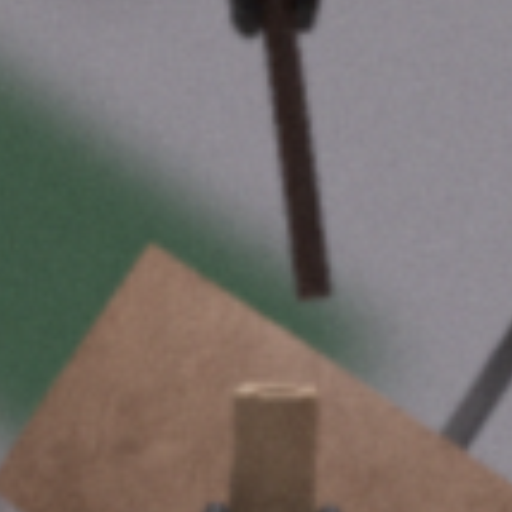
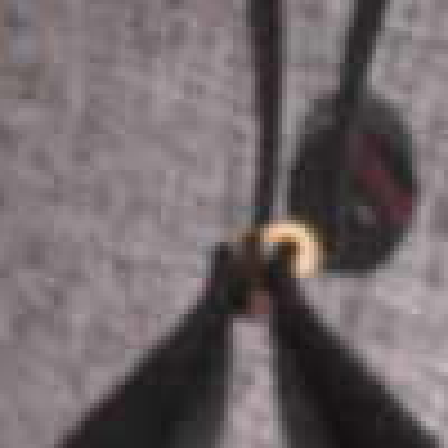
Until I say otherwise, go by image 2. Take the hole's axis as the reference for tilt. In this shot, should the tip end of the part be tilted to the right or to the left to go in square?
It should be tilted to the right.

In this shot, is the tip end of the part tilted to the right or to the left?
It's tilted to the left.

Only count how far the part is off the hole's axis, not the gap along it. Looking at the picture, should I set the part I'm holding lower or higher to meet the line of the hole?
lower

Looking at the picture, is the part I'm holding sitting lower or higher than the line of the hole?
higher

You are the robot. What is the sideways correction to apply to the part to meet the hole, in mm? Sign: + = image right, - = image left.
+4.0 mm

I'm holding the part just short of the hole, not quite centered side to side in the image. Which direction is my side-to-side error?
Leftward.

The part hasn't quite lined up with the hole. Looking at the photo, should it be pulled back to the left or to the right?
It should be pulled back to the right.

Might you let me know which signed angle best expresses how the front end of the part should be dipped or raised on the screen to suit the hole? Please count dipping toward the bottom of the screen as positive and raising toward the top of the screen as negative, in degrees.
+7°
